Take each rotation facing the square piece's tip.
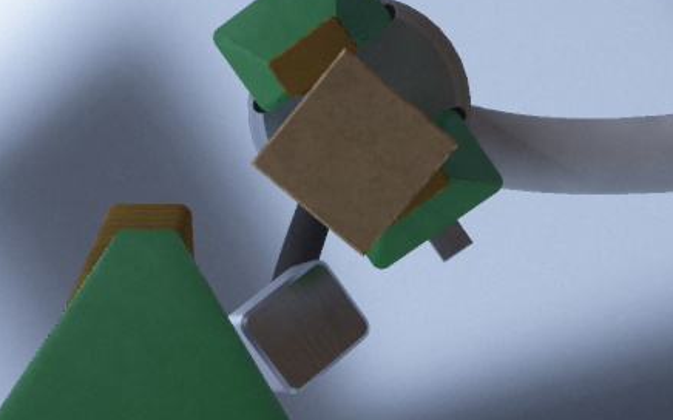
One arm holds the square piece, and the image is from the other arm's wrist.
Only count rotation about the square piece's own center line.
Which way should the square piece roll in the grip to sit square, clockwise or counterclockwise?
clockwise
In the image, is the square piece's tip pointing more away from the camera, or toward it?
toward
